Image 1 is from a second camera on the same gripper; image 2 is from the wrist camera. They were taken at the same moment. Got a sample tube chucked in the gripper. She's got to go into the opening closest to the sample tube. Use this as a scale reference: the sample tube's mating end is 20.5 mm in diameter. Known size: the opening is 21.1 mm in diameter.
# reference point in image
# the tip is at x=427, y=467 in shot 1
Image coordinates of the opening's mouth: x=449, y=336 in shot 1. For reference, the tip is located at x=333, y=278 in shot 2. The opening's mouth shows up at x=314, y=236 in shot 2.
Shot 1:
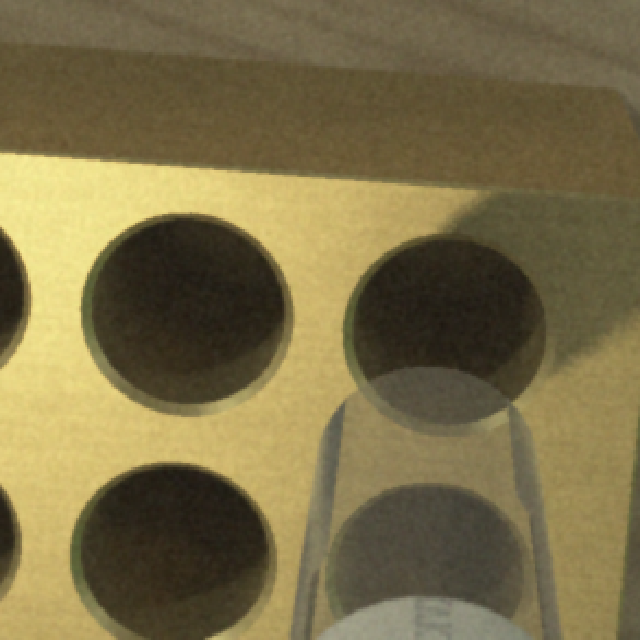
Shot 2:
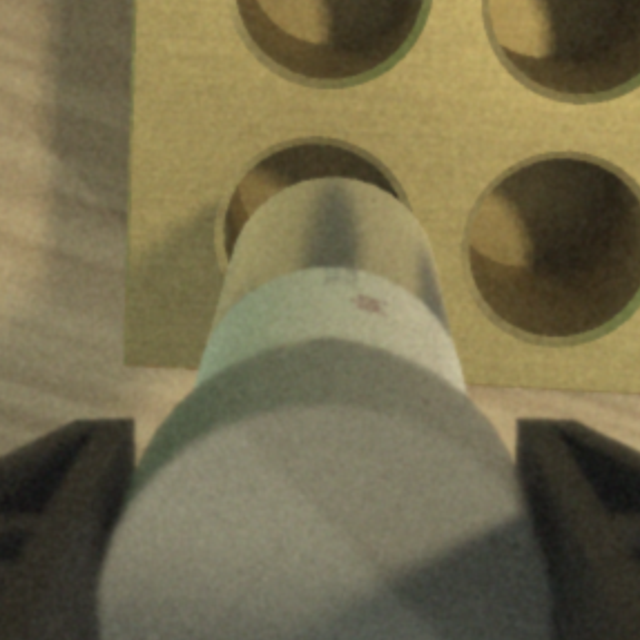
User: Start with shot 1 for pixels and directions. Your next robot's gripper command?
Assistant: Shift the sample tube 0.0020 m right and 0.0020 m towards the camera. Then push it straight in.
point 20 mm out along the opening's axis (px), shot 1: x=449, y=409
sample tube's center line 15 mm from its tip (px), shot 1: x=426, y=546
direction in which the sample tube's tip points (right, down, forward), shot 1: [0.01, -0.18, 0.98]
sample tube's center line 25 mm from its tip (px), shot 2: x=331, y=342
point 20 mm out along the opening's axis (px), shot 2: x=313, y=276
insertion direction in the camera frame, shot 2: [0.00, -0.29, 0.96]
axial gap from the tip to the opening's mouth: 0.0290 m
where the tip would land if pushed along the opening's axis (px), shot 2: x=332, y=219
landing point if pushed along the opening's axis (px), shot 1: x=430, y=353
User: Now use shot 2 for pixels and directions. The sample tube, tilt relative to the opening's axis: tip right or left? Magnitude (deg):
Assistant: 0.5° right
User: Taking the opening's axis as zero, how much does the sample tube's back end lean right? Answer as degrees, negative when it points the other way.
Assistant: -0.5
